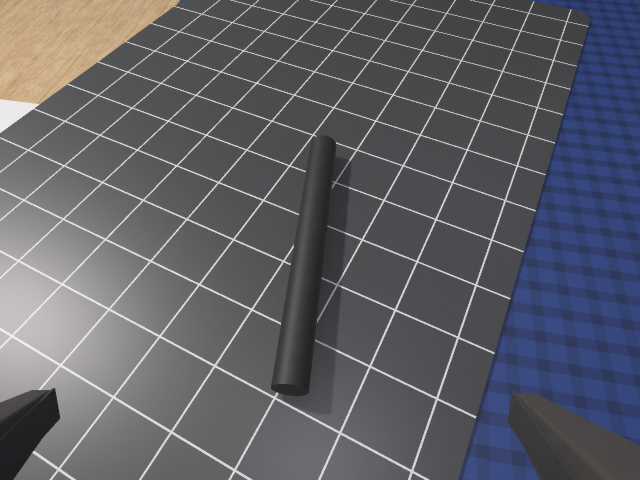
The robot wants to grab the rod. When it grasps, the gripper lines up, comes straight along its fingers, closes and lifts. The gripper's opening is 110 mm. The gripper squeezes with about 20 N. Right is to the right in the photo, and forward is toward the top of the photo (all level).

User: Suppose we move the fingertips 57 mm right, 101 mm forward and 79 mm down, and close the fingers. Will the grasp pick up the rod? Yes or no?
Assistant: No

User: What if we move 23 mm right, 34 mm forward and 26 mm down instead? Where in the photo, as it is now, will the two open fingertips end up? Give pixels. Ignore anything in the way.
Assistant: (199, 319) and (525, 320)

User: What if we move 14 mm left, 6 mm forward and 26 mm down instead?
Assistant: (61, 404) and (427, 407)

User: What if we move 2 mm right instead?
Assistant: (67, 403) and (519, 406)

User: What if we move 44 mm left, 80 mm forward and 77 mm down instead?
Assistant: (103, 279) and (325, 280)
